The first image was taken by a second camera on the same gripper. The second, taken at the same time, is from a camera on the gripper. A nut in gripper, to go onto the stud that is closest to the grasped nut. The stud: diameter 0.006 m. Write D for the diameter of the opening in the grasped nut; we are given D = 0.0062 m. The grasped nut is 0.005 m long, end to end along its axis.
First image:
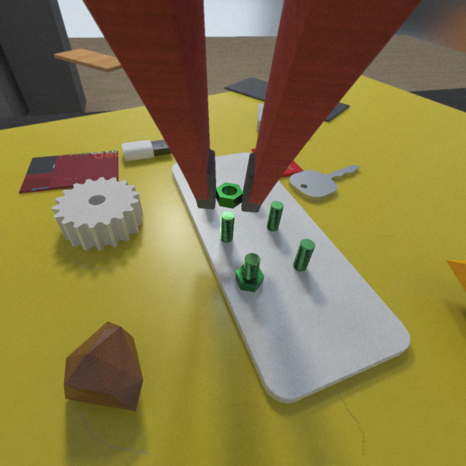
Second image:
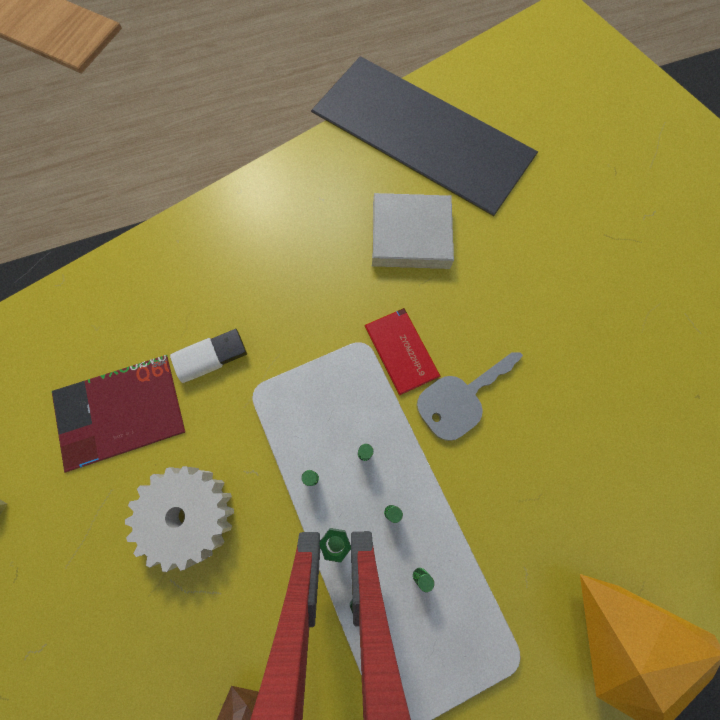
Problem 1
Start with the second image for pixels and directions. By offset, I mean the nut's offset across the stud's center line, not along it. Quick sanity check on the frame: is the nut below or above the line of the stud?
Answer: Above
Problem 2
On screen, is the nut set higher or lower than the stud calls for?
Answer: higher
